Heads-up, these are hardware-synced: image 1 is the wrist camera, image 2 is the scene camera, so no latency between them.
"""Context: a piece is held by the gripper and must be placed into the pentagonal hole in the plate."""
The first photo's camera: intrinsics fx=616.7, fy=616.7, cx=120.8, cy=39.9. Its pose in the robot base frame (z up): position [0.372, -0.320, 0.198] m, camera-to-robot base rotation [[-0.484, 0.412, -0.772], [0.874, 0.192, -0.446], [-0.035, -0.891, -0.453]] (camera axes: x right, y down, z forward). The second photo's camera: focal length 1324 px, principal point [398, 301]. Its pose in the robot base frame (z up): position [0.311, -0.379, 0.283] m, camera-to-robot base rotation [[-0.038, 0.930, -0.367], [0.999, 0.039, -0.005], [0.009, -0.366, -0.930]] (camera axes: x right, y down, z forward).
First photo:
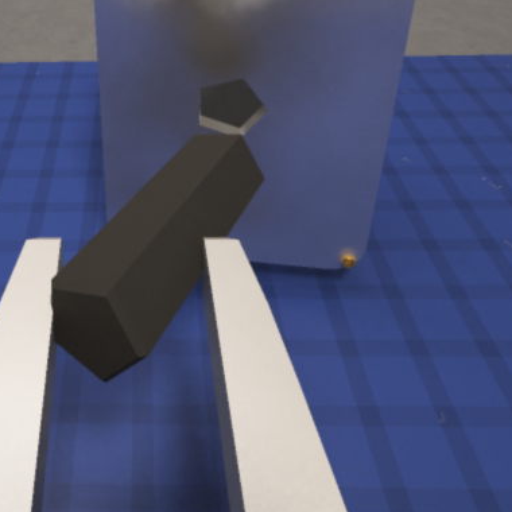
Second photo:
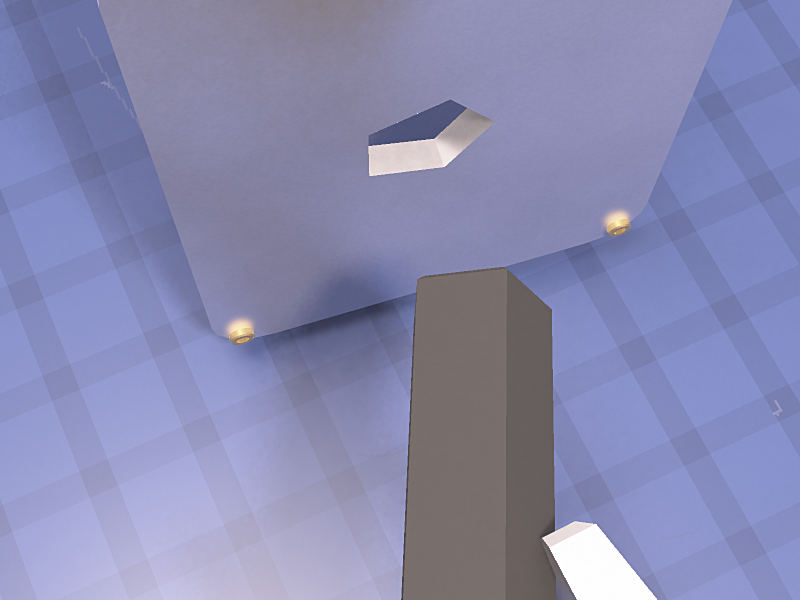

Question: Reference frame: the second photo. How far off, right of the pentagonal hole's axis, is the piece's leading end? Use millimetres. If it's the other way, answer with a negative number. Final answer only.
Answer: -1
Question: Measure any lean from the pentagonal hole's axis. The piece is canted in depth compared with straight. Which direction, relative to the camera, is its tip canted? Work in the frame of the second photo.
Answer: Away from the camera
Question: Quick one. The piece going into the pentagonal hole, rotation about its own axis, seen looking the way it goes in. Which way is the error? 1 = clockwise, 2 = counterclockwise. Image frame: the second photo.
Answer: 1
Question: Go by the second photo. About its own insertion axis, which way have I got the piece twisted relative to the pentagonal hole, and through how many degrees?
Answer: Clockwise, through 2.4 degrees.
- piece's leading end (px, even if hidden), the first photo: [225, 164]
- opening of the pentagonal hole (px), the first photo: [230, 108]
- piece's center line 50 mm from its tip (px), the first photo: [149, 258]
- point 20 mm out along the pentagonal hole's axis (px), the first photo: [229, 143]
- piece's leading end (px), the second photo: [476, 298]
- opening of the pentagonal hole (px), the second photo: [425, 140]
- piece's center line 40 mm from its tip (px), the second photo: [472, 529]
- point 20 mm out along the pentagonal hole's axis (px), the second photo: [462, 242]
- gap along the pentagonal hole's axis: 30 mm
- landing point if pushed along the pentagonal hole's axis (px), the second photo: [419, 141]
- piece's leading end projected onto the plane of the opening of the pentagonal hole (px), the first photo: [226, 107]
